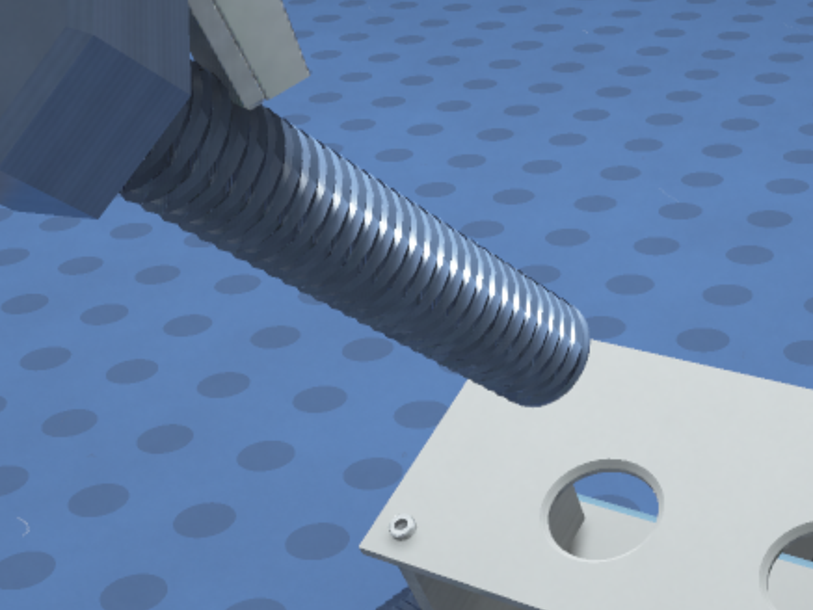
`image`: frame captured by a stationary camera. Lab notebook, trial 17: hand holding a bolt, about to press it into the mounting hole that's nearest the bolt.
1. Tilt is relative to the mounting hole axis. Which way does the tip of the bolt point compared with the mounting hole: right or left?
Right
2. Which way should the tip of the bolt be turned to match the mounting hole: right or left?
Left
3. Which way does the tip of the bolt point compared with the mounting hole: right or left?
Right
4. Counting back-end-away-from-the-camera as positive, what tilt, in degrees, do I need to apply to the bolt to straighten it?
11 degrees
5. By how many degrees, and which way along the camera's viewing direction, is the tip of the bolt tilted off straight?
11° away from the camera
